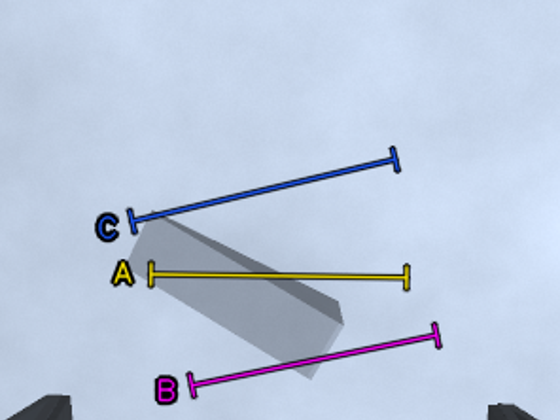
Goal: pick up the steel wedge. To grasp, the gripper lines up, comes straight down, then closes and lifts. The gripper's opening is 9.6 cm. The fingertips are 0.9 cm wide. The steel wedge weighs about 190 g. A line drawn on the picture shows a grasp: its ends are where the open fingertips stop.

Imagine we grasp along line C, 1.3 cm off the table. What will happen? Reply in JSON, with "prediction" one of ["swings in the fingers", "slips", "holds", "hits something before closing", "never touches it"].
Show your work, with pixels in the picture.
Open fingertips: (132, 221) and (395, 159)
Way in: clear.
Between the pads: nothing. They close 0.8 cm short of it.
Answer: {"prediction": "never touches it"}
